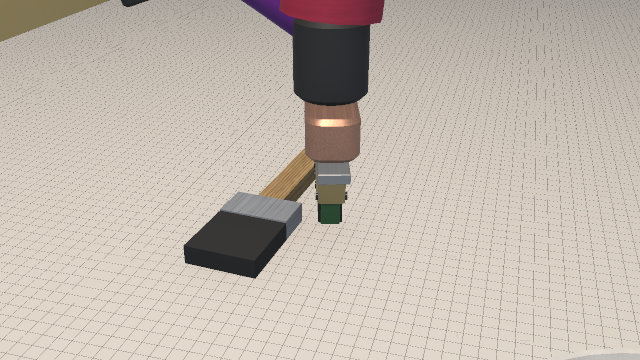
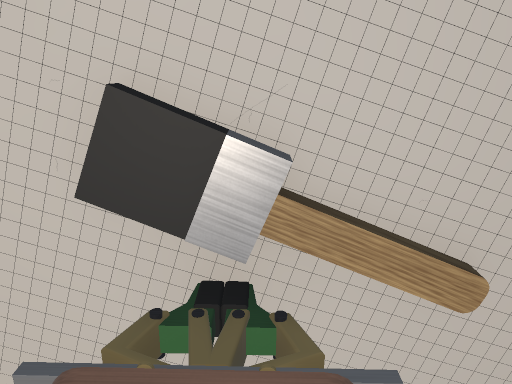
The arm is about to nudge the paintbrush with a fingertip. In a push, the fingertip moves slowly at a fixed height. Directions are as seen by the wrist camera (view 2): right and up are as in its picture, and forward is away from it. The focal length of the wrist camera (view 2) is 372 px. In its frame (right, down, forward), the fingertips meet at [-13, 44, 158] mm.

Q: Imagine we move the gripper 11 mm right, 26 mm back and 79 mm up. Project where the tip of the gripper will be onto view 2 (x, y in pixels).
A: [249, 93]

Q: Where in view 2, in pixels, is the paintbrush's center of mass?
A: [260, 206]

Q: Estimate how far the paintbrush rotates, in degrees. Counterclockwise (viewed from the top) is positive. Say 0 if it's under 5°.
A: -32
